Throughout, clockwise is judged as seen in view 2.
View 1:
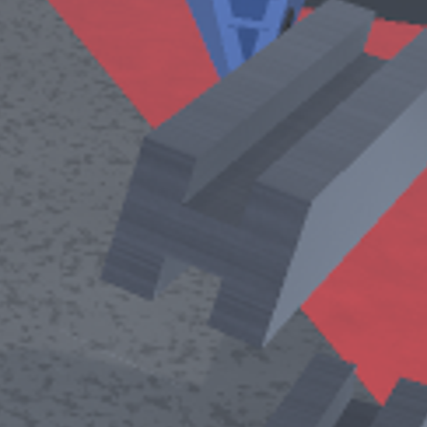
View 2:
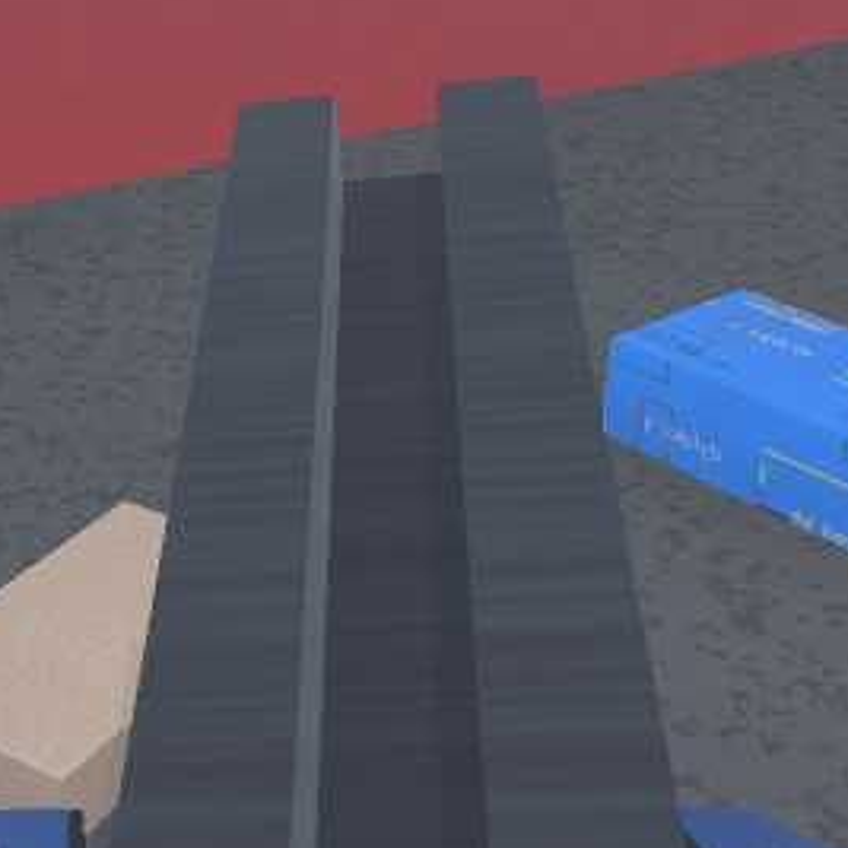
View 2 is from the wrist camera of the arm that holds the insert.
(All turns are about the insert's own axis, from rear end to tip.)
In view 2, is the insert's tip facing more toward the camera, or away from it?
away
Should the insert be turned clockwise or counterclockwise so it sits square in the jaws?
clockwise
